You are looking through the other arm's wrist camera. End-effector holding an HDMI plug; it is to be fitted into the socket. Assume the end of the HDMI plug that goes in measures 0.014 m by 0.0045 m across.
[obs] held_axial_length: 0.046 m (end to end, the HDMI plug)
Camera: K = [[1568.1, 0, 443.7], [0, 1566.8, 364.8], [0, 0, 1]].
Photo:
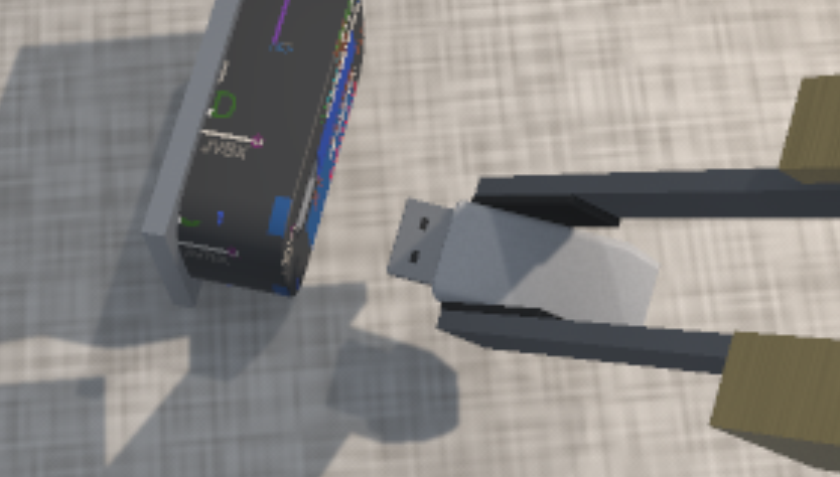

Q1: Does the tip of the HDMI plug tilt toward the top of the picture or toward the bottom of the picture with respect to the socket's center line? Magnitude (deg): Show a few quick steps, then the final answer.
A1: Tip at [398, 237]
30 mm back along its center line: [559, 279]
If it were straight, that would be at [562, 269]
The difference has a component of 10.0 px toward the bottom of the picture
At about 5.66 px/mm, that's 10.0 / 5.66 = 1.8 mm
Its back end leans asin(1.8 / 30) = 3° that way, so its tip points toward the top of the picture
Final answer: up, 3°
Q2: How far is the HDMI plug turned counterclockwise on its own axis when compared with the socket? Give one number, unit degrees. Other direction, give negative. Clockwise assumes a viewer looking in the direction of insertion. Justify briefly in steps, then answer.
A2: Across its tip, its midline runs from [387, 274] to [409, 200]
Matched to the socket, that would run from [386, 271] to [410, 203]
So it's rolled about 13° counterclockwise
Final answer: 13
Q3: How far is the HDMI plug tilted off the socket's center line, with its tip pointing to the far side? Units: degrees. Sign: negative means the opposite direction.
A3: 4
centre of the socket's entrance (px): [307, 196]
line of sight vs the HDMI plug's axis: 79°
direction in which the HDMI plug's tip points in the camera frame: [-0.95, -0.26, 0.15]
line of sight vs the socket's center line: 79°
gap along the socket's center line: 19.4 mm
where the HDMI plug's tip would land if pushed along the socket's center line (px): [293, 216]
